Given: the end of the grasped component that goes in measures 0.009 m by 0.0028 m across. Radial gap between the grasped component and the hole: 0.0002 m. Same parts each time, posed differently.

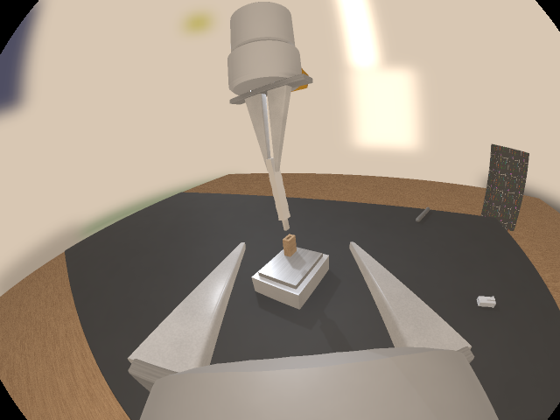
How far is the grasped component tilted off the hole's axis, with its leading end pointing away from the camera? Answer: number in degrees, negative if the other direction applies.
-5

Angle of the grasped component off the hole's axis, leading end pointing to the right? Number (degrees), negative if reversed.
+6

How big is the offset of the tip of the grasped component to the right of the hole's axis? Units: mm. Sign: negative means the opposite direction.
-1.0

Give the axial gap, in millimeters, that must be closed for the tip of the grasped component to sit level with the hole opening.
10.3 mm

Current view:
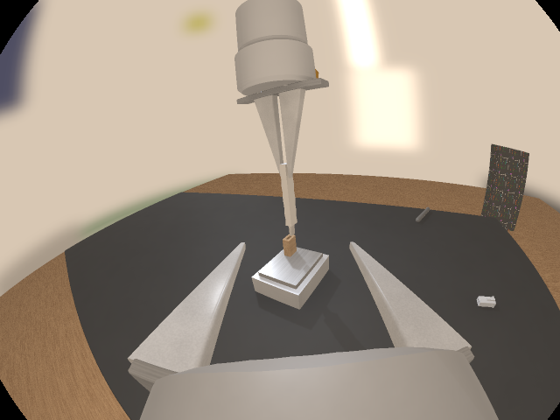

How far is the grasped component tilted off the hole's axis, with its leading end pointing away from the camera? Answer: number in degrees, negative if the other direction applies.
0

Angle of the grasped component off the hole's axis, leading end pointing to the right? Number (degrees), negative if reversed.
0

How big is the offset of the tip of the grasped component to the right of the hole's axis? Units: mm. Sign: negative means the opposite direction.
+4.9

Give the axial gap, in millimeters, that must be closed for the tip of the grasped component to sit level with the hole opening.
3.1 mm

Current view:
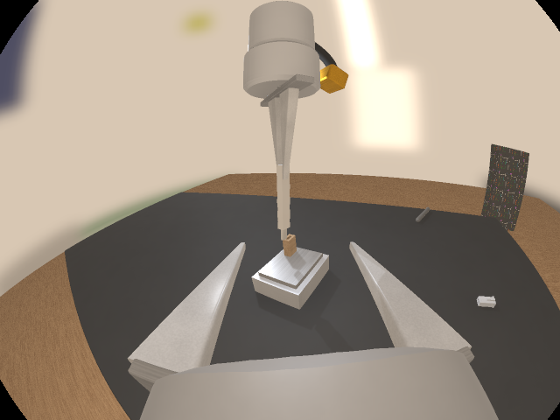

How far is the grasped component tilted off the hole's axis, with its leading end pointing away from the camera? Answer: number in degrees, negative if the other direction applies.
-5

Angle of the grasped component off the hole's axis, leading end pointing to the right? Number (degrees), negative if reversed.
-5

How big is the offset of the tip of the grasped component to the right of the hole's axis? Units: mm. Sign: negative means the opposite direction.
-5.8

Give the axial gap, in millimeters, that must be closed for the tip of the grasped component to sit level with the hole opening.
2.9 mm

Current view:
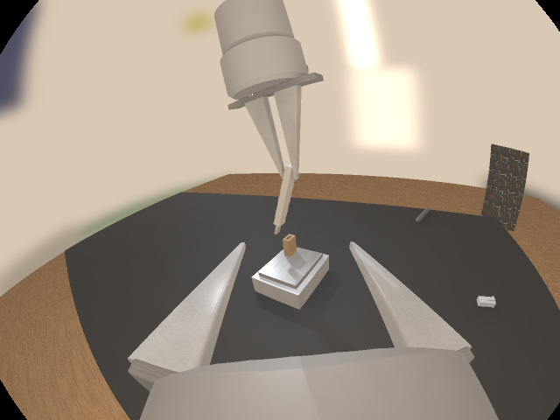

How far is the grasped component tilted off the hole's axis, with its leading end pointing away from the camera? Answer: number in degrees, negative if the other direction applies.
+9

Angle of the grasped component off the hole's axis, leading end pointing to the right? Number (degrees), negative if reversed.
-16

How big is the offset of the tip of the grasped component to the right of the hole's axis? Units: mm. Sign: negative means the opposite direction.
-13.7

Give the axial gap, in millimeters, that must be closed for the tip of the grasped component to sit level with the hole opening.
5.9 mm

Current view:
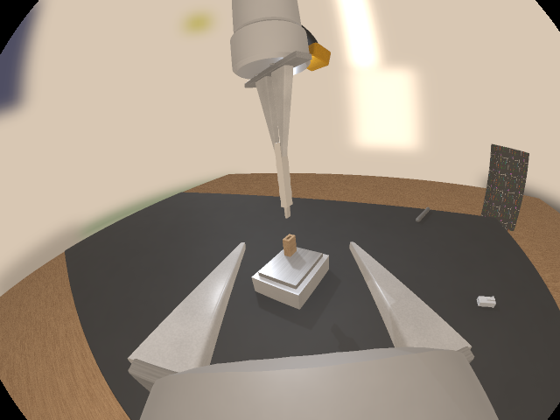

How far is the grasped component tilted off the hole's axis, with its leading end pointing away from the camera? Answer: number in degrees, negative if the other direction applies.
-1

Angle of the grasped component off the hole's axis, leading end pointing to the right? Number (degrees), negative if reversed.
0

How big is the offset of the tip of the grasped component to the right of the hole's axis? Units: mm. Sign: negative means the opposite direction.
+1.8

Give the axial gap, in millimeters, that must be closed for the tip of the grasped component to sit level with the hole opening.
26.6 mm

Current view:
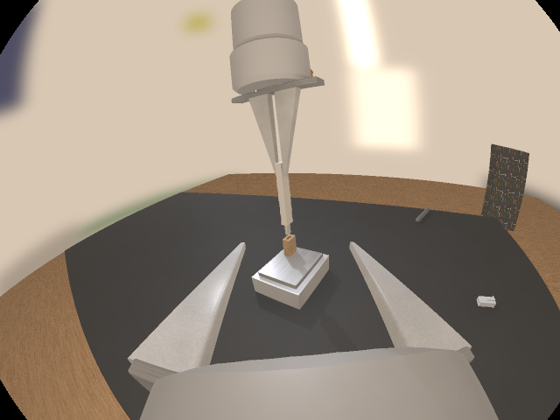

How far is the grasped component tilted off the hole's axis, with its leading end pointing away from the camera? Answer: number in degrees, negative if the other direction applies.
0

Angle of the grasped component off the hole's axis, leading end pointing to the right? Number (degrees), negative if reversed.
0

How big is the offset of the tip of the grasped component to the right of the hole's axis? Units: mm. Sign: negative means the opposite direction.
0.0

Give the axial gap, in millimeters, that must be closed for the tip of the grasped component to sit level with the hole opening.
5.0 mm

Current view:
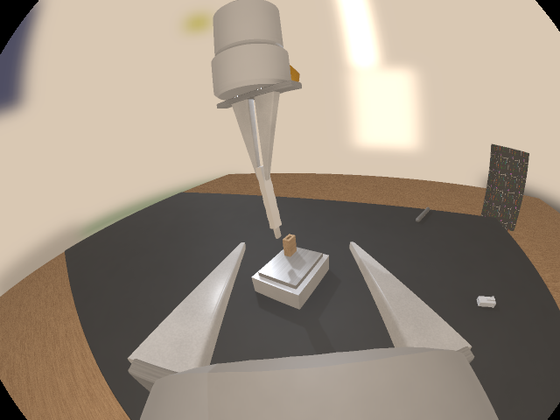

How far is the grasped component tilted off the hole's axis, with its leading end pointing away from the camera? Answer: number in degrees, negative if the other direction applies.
-5

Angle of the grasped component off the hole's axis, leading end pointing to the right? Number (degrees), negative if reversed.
+6

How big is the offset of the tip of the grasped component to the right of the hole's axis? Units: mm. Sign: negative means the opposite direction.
-12.1

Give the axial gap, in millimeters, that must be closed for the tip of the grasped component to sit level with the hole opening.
3.4 mm

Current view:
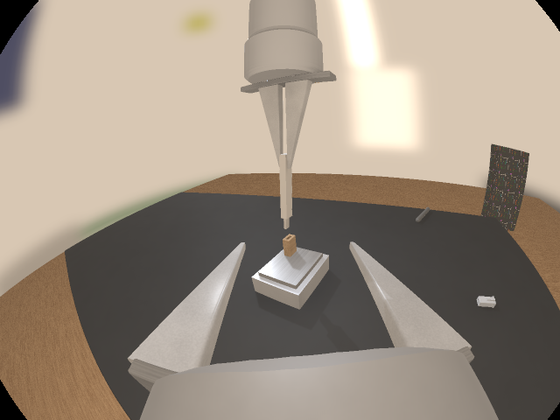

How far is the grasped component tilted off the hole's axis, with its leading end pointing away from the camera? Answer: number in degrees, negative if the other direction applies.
-1

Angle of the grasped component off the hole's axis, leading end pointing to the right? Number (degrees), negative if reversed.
-5

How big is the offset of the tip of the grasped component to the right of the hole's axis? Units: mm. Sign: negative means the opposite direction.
-1.2

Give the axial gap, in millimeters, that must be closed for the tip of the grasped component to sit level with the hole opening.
13.9 mm
